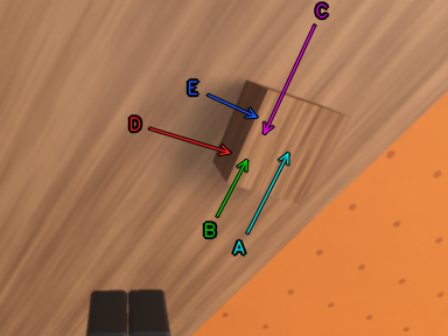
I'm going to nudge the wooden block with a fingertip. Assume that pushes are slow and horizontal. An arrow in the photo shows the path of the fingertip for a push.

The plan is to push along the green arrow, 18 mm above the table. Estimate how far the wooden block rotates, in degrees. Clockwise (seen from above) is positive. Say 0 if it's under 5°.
17
